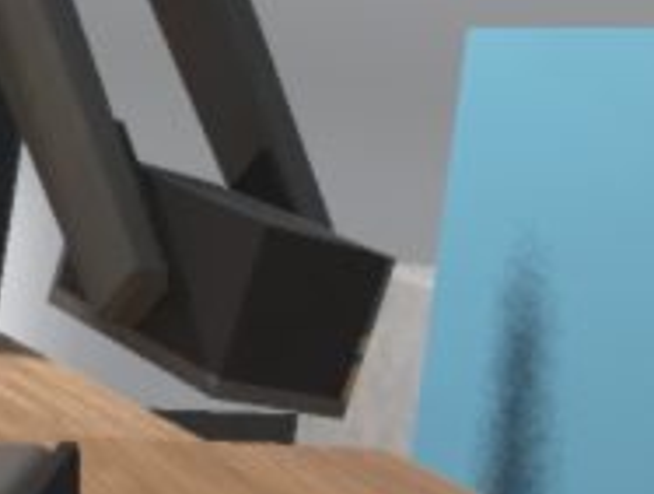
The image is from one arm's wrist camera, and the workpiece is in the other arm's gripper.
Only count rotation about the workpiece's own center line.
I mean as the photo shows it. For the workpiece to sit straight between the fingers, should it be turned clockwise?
no
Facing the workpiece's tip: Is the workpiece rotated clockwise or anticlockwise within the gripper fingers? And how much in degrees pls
clockwise, 5 degrees
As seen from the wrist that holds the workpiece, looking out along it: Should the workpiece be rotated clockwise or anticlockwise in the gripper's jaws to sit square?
clockwise
